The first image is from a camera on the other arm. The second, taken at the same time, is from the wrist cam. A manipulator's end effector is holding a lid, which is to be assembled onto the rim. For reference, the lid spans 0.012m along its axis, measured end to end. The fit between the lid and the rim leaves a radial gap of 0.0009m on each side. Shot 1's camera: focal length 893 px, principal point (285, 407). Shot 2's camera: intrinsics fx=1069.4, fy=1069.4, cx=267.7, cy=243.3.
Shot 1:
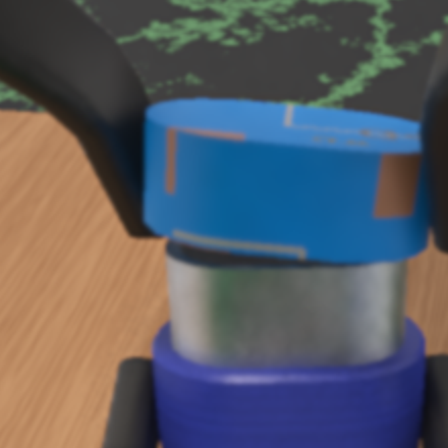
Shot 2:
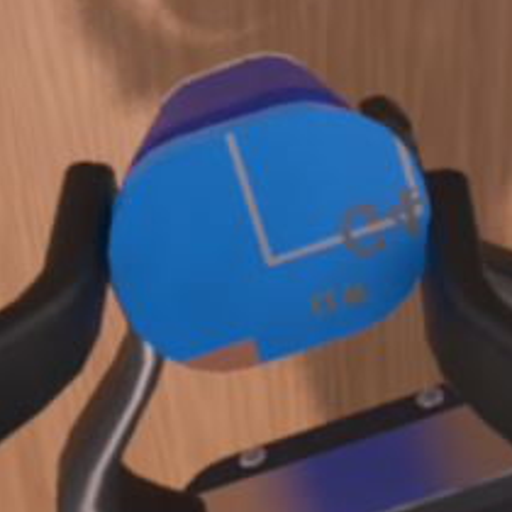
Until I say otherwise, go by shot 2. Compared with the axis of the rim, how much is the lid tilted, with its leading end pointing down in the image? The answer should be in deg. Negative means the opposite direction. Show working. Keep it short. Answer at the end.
Leading end at (258, 222)
10 mm back along its center line: (270, 238)
If it were straight, that would be at (261, 241)
The difference has a component of 3.1 px up in the image
At about 9.09 px/mm, that's 3.1 / 9.09 = 0.3 mm
Its tail end leans asin(0.3 / 10) = 2° that way, so its leading end points down in the image
Answer: 2
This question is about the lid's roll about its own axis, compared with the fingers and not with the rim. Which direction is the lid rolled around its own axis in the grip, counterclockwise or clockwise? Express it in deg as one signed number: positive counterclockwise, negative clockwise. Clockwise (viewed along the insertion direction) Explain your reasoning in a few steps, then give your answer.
Across its leading end, its midline runs from (117, 269) to (396, 176)
Square in the fingers, that would run from (109, 223) to (402, 222)
So it's rolled about 18° counterclockwise
Answer: 18
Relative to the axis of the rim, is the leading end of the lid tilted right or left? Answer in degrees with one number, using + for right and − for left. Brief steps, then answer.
Leading end at (258, 222)
10 mm back along its center line: (270, 238)
If it were straight, that would be at (261, 241)
The difference has a component of 9.0 px right
At about 9.31 px/mm, that's 9.0 / 9.31 = 1.0 mm
Its tail end leans asin(1.0 / 10) = 6° that way, so its leading end points left
Answer: -6
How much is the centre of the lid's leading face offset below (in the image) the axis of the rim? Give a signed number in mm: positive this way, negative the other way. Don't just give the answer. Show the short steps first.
Leading end at (258, 222), rim at (257, 220)
Gap along the axis ≈ 1.9 mm
Pushed straight on, it lands at (258, 219)
Its miss has a component of 0.5 px up in the image
Scale that way ≈ 8.29 px/mm
Offset = 0.5 / 8.29 = 0.1 mm
Answer: -0.1
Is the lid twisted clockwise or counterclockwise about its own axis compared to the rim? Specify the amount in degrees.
Clockwise, 3°
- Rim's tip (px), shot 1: (287, 241)
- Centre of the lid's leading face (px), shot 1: (287, 226)
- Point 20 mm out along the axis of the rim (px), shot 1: (284, 68)
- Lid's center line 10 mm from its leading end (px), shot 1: (294, 143)
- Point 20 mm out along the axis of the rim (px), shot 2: (264, 260)
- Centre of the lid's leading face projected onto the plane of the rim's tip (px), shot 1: (287, 241)
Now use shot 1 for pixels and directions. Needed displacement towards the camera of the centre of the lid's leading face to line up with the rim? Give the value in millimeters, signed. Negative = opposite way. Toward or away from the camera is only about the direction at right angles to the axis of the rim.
0.0
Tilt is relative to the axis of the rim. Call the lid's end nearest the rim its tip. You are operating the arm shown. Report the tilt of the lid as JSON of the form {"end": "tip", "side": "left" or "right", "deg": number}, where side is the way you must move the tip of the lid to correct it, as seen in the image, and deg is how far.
{"end": "tip", "side": "right", "deg": 6}
